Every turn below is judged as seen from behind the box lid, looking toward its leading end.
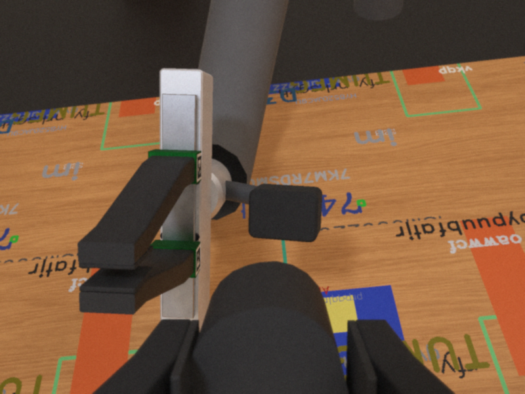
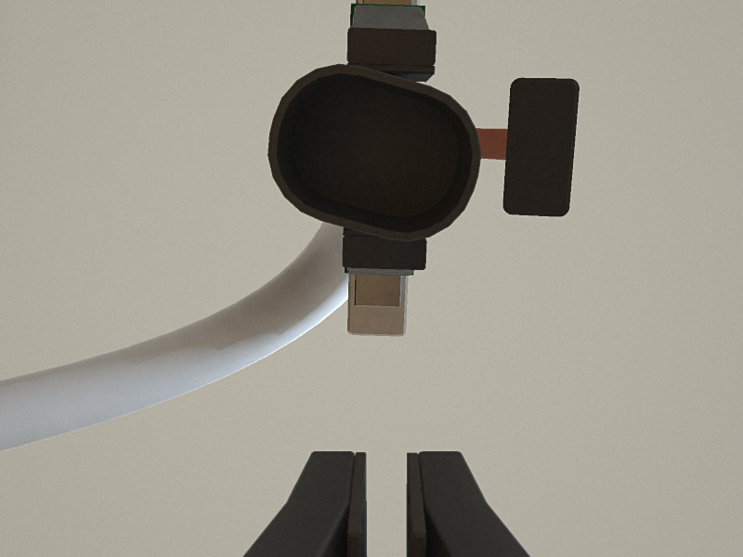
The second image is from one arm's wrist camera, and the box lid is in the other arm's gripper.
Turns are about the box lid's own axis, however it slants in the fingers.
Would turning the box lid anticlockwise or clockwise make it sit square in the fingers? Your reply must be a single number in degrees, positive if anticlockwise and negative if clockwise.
-14
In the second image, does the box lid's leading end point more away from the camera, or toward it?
toward
